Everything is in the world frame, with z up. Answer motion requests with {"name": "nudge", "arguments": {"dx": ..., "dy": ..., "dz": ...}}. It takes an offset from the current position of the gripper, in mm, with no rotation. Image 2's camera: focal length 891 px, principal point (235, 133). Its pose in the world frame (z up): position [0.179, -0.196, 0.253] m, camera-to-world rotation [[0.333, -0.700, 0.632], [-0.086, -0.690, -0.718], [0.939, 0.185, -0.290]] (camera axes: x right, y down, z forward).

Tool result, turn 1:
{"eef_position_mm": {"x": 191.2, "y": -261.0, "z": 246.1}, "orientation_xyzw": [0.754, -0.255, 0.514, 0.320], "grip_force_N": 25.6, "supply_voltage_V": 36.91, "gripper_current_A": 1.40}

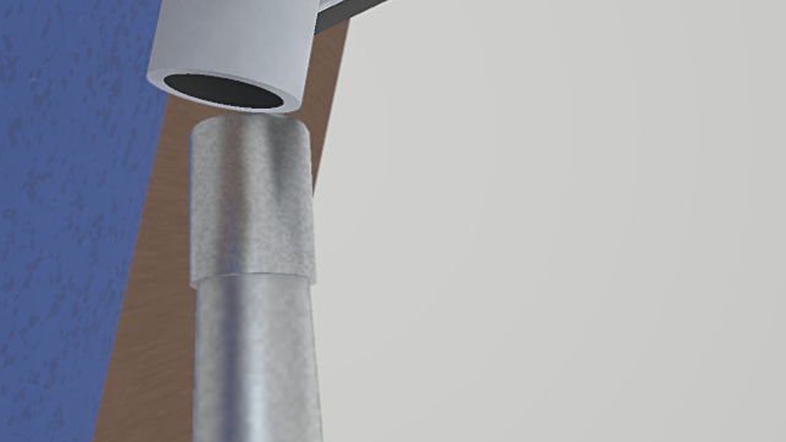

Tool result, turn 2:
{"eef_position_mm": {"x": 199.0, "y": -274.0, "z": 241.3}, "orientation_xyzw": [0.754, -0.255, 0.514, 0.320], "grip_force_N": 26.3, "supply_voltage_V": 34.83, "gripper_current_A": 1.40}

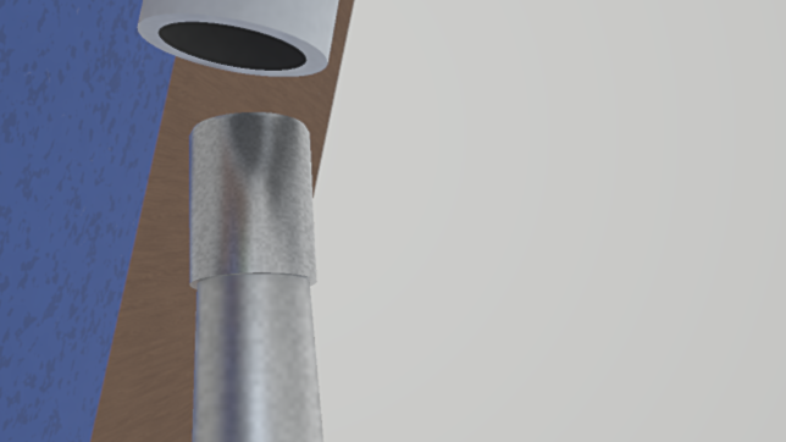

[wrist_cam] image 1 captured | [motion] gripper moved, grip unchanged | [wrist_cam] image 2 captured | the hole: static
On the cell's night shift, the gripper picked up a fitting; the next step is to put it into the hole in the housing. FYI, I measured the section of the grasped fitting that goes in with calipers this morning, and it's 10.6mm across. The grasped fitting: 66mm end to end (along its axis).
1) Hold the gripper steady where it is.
{"name": "nudge", "arguments": {"dx": 0.0, "dy": 0.0, "dz": 0.0}}
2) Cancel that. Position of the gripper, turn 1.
{"x": 191.2, "y": -261.0, "z": 246.1}
